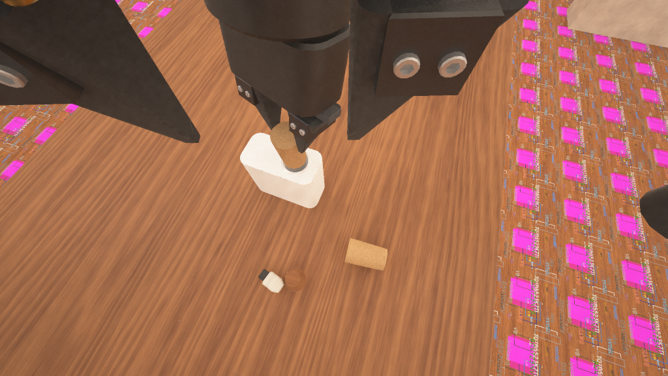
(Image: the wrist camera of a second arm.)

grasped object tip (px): (294, 157)
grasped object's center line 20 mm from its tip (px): (290, 147)
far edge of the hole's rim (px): (292, 150)
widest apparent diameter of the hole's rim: 26 px
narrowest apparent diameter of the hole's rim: 22 px
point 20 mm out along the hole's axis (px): (292, 150)
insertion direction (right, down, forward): [0.00, 0.41, 0.91]
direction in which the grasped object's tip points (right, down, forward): [0.03, 0.34, 0.94]
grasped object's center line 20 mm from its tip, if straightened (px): (291, 146)
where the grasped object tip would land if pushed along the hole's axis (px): (295, 160)

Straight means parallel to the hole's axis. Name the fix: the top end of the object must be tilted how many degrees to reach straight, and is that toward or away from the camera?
3 degrees away from the camera

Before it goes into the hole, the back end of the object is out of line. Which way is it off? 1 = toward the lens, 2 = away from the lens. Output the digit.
1

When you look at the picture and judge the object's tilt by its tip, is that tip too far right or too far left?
The tip is too far right.

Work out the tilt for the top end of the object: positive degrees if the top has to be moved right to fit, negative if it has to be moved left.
+3°
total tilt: 4°
